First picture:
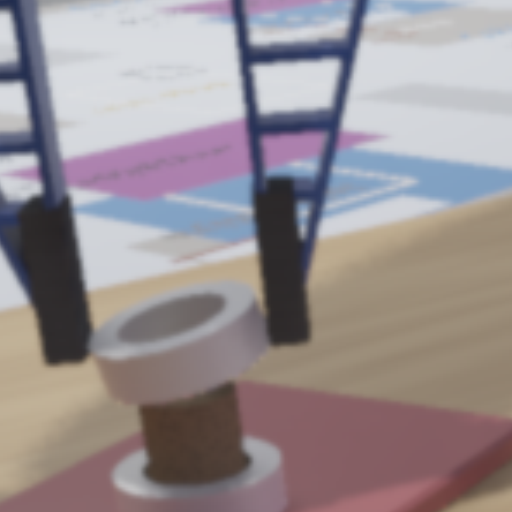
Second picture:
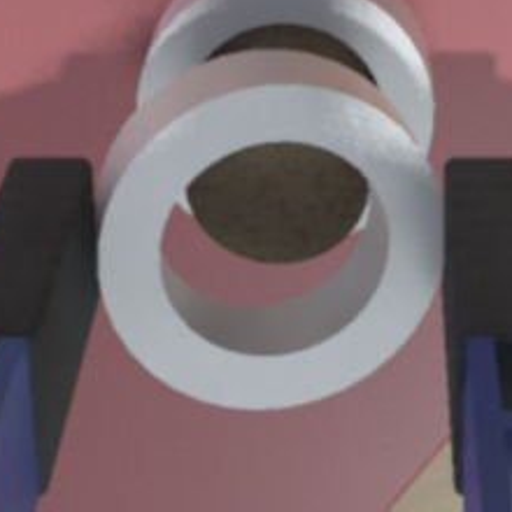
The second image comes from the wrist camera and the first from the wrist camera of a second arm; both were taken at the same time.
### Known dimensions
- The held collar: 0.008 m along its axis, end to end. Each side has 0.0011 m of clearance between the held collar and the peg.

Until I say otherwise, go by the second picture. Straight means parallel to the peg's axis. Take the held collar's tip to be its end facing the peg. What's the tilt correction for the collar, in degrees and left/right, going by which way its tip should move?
11° right

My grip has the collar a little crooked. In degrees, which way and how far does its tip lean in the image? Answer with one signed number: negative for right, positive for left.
11°

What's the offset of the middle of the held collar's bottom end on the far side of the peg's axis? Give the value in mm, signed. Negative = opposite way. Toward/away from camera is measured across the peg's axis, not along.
0.2

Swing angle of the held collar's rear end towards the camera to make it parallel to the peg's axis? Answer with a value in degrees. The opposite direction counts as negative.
-5

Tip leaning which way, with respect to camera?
Away from the camera.
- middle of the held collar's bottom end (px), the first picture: x=189, y=365
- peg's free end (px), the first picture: x=186, y=390
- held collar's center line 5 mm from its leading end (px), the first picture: x=178, y=336
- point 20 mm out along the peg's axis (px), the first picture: x=168, y=267
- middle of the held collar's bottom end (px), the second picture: x=261, y=205
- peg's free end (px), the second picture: x=277, y=181
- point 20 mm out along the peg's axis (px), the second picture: x=261, y=310
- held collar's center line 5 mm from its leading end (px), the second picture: x=270, y=232
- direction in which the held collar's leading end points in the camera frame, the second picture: [-0.20, -0.22, 0.96]
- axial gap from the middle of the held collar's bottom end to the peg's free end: 4.0 mm
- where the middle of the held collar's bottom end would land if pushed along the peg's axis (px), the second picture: x=265, y=182
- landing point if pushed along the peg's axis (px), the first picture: x=192, y=389
